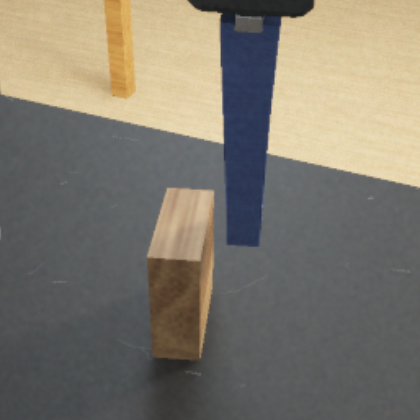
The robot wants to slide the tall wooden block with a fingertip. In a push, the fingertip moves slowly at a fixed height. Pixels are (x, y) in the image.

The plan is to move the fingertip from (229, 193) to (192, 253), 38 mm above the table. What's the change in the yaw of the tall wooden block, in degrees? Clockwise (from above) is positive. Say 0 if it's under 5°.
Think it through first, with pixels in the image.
In the image, it goes mostly down.
The center of mass is at (183, 273). Projected to the push's height, it's at (183, 267).
The push's line passes through the center of mass.
Pushing down, through the center of mass, slides it with almost no turn.
Answer: 0
